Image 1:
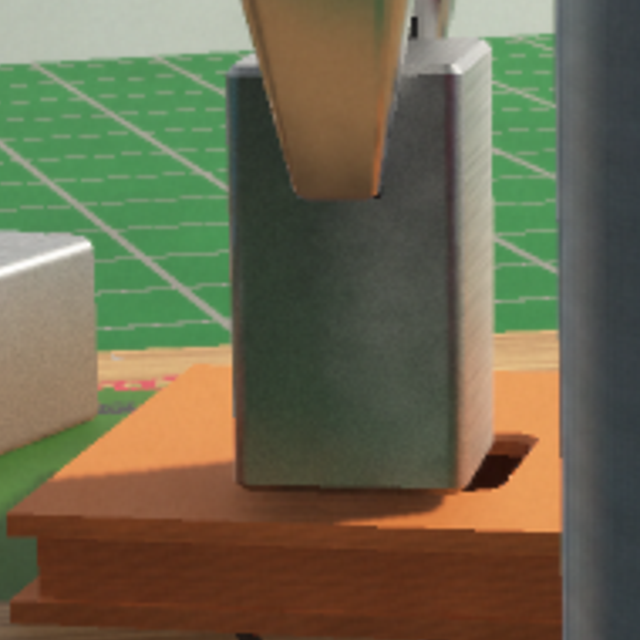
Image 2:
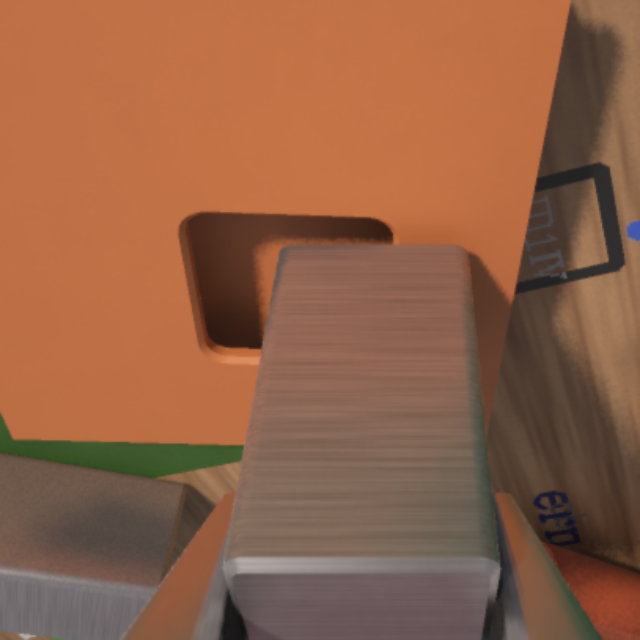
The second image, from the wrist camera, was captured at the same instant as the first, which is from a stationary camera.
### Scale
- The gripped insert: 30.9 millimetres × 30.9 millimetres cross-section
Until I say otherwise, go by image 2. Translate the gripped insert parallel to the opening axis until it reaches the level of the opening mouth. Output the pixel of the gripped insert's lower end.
(375, 301)

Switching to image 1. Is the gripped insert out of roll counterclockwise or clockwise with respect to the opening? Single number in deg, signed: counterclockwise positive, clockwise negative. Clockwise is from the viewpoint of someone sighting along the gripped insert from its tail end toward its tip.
2.5

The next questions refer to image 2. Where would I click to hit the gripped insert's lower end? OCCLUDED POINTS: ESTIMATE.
(375, 308)

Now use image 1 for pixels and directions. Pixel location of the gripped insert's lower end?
(366, 468)

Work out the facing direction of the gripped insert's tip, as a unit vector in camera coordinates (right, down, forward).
[0.03, 0.97, 0.26]

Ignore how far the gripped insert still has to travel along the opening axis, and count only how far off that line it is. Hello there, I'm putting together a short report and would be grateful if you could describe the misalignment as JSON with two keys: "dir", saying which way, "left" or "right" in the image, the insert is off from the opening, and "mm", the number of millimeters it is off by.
{"dir": "left", "mm": 3}

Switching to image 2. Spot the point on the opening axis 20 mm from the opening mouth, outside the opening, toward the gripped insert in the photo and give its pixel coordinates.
(279, 384)

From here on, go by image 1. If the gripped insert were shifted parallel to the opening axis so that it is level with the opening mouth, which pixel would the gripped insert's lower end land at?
(367, 481)

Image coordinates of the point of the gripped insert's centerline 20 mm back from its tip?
(364, 322)

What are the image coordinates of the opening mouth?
(392, 458)

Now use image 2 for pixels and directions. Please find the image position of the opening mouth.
(293, 296)

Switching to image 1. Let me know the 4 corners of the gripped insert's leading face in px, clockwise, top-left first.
(282, 443), (486, 447), (457, 495), (242, 490)

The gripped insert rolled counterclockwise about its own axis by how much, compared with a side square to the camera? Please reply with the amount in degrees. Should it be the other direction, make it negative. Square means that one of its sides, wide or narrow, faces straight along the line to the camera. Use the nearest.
-9.6

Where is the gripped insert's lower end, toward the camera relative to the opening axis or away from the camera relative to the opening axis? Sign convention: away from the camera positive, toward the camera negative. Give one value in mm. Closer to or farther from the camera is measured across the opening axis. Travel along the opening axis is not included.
-14

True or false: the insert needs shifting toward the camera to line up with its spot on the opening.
False

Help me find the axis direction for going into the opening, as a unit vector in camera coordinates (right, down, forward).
[0.03, 0.97, 0.26]

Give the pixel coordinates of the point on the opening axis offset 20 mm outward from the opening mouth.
(390, 315)
